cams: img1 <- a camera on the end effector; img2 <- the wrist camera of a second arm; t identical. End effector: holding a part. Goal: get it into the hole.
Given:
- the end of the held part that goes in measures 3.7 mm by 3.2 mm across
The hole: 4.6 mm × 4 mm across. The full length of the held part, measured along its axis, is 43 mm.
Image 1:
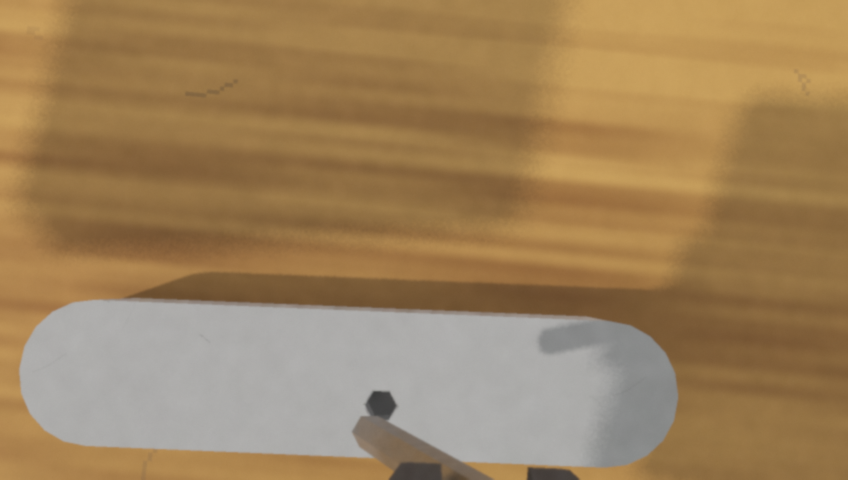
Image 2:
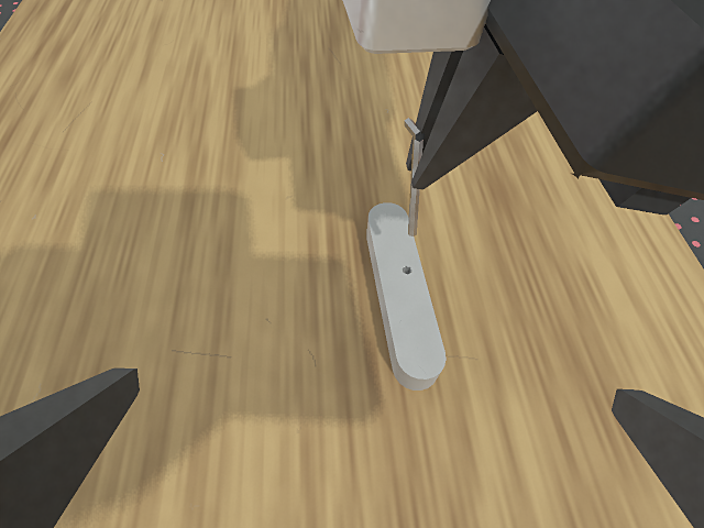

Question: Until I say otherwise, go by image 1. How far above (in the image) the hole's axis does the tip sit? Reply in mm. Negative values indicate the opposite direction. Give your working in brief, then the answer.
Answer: Tip at [367, 430], hole at [381, 405]
Gap along the axis ≈ 27.9 mm
Pushed straight in, it lands at [382, 394]
Its miss has a component of 11.0 px toward the top of the picture
Scale that way ≈ 7.13 px/mm
Offset = 11.0 / 7.13 = 1.5 mm
Answer: 1.5
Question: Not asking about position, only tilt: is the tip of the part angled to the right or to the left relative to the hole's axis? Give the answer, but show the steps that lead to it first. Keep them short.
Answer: Tip at [367, 430]
10 mm back along its center line: [399, 450]
If it were straight, that would be at [360, 450]
The difference has a component of 39.3 px to the right
At about 10.58 px/mm, that's 39.3 / 10.58 = 3.7 mm
Its rear end leans asin(3.7 / 10) = 22° that way, so its tip points to the left
Answer: Left
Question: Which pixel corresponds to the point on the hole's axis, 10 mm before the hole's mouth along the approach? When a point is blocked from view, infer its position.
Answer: [376, 417]
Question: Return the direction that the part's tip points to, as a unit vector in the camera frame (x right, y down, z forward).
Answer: [-0.37, 0.03, 0.93]
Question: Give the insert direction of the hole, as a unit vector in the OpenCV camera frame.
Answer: [0.00, 0.06, 1.00]
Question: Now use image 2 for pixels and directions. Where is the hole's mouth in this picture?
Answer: [407, 270]
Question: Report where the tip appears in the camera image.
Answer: [412, 234]
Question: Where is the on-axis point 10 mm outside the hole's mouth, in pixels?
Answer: [409, 258]
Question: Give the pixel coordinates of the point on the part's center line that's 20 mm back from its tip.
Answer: [414, 190]
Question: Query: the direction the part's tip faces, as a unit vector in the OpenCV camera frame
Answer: [0.04, 0.82, 0.58]
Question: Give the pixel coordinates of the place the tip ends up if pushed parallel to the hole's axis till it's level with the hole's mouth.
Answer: [403, 270]
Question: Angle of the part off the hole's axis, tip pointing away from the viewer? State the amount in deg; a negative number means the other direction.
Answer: -20
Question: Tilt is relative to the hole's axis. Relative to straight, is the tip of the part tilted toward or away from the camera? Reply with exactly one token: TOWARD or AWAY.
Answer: TOWARD
